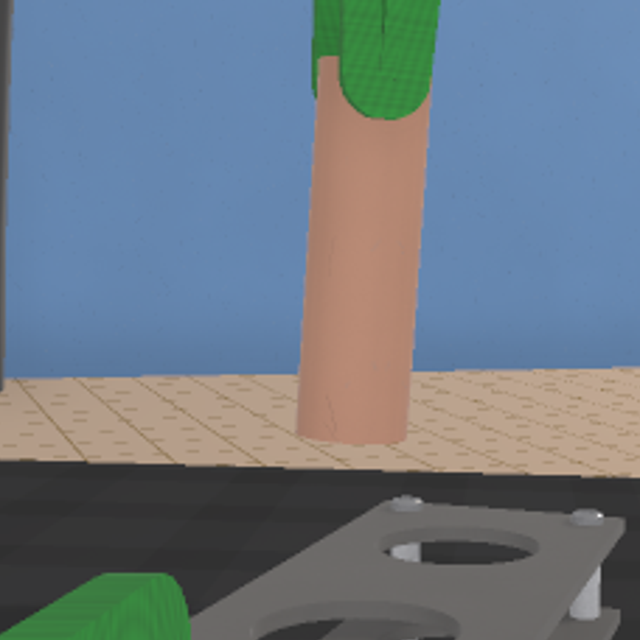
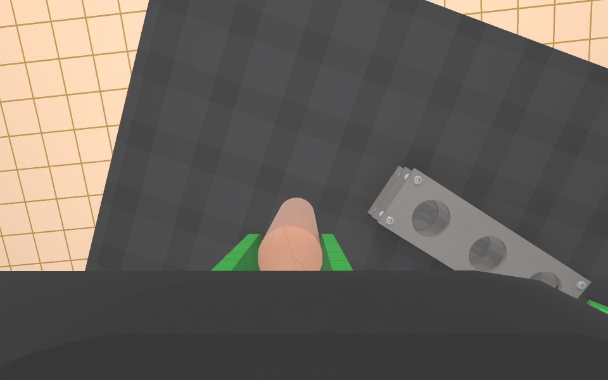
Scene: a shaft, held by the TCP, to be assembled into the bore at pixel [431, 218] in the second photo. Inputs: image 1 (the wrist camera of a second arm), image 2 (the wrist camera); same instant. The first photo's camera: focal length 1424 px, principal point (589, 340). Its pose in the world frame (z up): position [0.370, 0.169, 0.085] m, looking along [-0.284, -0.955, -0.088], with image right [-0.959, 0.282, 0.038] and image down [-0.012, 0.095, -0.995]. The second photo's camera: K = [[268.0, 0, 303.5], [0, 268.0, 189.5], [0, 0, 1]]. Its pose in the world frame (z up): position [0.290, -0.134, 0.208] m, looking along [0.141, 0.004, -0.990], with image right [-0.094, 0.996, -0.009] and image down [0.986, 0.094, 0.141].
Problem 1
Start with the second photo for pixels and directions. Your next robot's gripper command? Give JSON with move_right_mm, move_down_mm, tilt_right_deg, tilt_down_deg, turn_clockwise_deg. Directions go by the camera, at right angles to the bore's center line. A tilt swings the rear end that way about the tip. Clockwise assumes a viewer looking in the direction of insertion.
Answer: {"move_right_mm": 90.3, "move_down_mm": 2.7, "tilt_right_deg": 0, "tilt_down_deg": 2, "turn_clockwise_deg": 0}
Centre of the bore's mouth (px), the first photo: (458, 544)
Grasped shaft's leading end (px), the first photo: (351, 435)
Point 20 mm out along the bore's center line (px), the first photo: (462, 418)
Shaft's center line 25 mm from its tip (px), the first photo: (359, 320)
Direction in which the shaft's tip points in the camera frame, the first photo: [-0.08, 0.99, 0.08]
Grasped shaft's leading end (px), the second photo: (296, 215)
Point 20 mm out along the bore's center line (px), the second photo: (446, 226)
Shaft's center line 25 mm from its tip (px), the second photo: (295, 224)
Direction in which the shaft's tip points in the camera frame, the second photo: [0.00, -0.10, 1.00]
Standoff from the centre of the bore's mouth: 3.0 mm
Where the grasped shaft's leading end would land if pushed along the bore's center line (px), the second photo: (296, 214)
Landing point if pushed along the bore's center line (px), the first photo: (351, 448)
